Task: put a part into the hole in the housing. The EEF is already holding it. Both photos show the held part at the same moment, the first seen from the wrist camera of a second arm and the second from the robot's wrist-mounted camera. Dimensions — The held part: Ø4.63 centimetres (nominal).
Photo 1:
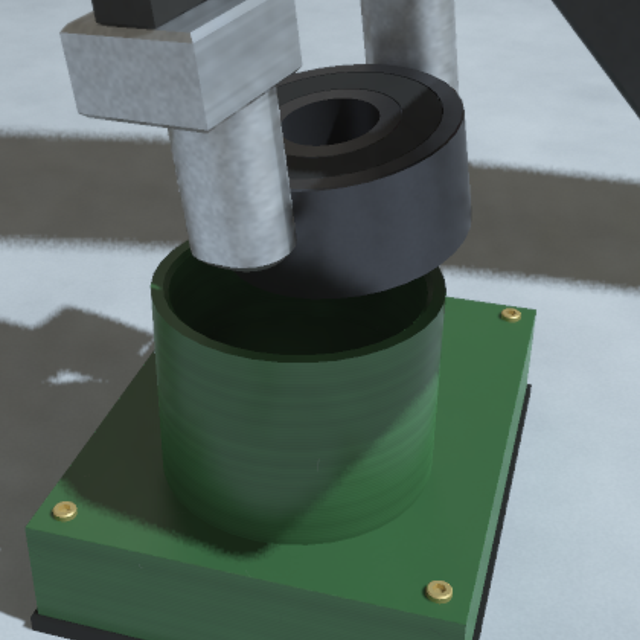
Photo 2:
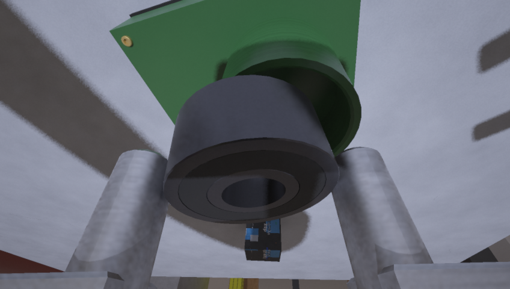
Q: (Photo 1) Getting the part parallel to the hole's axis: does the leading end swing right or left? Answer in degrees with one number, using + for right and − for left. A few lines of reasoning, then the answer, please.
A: Leading end at [344, 225]
20 mm back along its center line: [330, 128]
If it were straight, that would be at [347, 123]
The difference has a component of 17.2 px left
At about 5.73 px/mm, that's 17.2 / 5.73 = 3.0 mm
Its back end leans asin(3.0 / 20) = 9° that way, so its leading end points right
=> -9
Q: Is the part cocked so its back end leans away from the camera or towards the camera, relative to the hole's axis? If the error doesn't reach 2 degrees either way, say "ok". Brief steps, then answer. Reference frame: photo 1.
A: If it were straight, the part would be seen about 63° from end-on
It's seen about 58° from end-on
Its back end leans 63 - 58 = 5° towards the camera, so its leading end points away from the camera
=> towards
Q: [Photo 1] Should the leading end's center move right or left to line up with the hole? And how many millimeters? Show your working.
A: Leading end at [344, 225], hole at [297, 281]
Gap along the axis ≈ 6.6 mm
Pushed straight in, it lands at [343, 256]
Its miss has a component of 45.5 px right
Scale that way ≈ 5.44 px/mm
Offset = 45.5 / 5.44 = 8.4 mm
=> left, 8.4 mm
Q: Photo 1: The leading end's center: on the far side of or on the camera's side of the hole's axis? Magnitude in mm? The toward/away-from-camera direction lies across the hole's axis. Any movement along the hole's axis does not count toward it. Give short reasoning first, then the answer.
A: Photo 1: leading end at [344, 225], hole at [297, 281]
Photo 2: leading end at [248, 136], hole at [283, 130]
Let g be the gap along the axis, d the offset away from photo 1's camera, and s the offset to the right in photo 1
s ≈ 8.4 mm
In photo 1 it looks 10.4 mm out along the axis: 0.87 g + 0.49 d - 0.01 s = 10.4
In photo 2 it looks -12.0 mm across the axis (right is positive): -0.93 d - 0.36 s = -12.0
Solving: g = 6.6 mm, d = 9.7 mm
=> far side, 9.7 mm
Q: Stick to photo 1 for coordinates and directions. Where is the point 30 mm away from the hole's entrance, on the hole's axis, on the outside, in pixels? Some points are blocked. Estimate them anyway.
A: [298, 125]
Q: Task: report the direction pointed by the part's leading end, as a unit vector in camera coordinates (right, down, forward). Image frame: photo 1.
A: [0.17, 0.80, 0.58]
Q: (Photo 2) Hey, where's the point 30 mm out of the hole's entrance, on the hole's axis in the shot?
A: [288, 205]
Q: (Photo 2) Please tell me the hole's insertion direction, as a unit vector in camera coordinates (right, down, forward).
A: [0.05, -0.71, 0.70]
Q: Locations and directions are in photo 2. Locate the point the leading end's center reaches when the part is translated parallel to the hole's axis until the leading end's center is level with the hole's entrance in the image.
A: [249, 123]
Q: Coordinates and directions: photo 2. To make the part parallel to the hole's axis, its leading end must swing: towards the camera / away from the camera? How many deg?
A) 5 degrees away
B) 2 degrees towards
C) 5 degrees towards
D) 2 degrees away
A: A
